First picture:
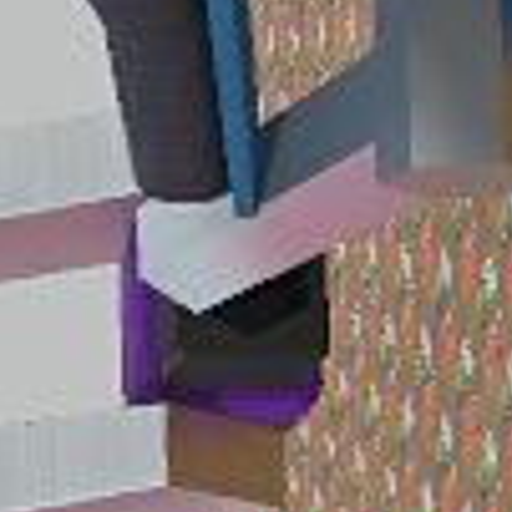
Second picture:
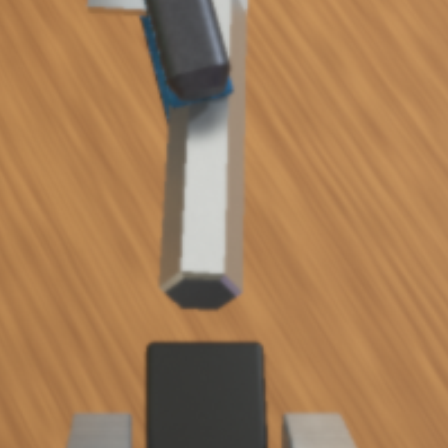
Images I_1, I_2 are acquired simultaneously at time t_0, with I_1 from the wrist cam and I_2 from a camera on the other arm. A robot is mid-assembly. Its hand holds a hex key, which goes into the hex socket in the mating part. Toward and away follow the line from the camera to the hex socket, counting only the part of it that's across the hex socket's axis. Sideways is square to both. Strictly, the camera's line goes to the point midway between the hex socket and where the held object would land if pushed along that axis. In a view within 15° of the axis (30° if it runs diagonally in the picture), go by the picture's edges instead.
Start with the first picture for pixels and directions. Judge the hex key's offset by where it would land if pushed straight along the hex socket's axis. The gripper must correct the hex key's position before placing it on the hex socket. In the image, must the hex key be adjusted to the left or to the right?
To the right
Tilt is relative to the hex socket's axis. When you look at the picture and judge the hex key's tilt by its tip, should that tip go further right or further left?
The tip should go further right.
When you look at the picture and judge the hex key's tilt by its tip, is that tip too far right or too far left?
The tip is too far left.
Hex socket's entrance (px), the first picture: (249, 270)
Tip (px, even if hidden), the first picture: (192, 246)
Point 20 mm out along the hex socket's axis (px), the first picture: (291, 193)
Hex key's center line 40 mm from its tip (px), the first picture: (426, 112)
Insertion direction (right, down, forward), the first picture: [-0.19, 0.04, 0.98]
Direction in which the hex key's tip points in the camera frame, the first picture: [-0.38, -0.02, 0.93]
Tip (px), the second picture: (200, 294)
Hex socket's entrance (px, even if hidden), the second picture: (202, 354)
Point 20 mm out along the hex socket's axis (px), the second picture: (198, 184)
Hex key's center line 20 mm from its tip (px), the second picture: (205, 143)
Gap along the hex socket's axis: 0.0053 m
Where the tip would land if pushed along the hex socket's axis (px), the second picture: (201, 343)
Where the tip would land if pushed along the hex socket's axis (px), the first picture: (183, 265)
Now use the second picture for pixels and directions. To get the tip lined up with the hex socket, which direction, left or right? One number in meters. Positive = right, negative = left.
0.0001
